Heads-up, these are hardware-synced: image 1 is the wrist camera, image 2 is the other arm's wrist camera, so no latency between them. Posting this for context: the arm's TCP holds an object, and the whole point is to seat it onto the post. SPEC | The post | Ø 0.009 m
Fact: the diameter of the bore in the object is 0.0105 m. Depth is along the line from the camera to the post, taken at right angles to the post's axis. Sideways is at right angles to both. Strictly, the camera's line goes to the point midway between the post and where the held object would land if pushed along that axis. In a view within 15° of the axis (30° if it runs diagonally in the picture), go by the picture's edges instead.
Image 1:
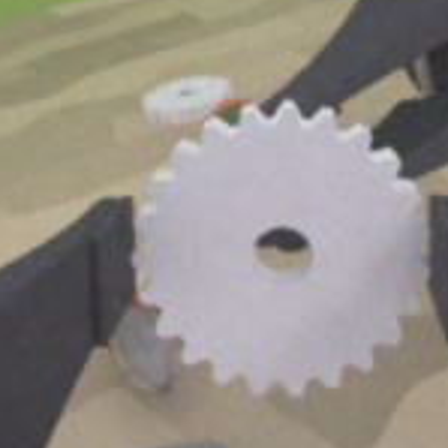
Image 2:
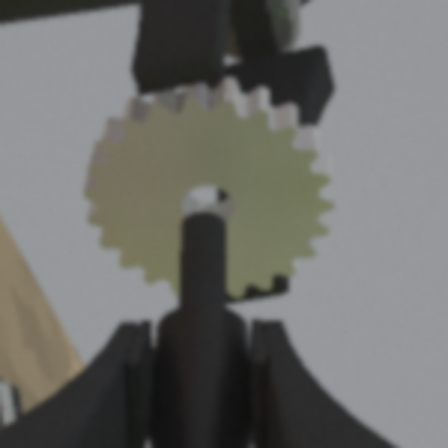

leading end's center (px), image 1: (283, 242)
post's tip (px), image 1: (293, 232)
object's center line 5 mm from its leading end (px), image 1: (282, 251)
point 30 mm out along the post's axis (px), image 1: (322, 287)
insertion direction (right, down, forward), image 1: [-0.18, -0.20, 0.96]
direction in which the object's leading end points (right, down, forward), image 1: [-0.02, -0.19, 0.98]
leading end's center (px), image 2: (208, 207)
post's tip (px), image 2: (204, 221)
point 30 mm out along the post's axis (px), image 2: (205, 119)
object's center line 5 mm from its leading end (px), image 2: (210, 192)
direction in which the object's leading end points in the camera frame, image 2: [-0.03, 0.66, -0.75]
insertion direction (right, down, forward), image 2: [0.01, 0.76, -0.64]
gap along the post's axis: 6 mm
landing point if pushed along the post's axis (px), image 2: (208, 230)
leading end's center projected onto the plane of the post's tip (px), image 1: (278, 232)
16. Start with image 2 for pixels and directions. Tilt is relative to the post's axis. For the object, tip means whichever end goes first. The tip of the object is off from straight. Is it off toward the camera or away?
toward
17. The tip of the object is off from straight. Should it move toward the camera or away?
away
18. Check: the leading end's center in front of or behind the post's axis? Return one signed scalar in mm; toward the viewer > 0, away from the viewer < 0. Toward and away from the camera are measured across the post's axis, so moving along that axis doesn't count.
-3
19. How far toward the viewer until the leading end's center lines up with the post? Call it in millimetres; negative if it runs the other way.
3
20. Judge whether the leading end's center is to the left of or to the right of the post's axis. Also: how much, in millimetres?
1 mm right
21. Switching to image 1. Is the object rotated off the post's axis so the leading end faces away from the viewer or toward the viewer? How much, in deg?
4° away
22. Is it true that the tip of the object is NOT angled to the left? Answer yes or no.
yes
